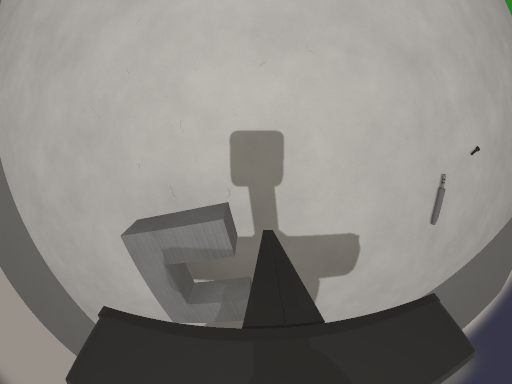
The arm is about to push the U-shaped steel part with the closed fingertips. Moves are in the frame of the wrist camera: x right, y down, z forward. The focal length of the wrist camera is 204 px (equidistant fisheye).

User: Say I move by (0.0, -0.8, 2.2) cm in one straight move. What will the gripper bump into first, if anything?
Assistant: The table
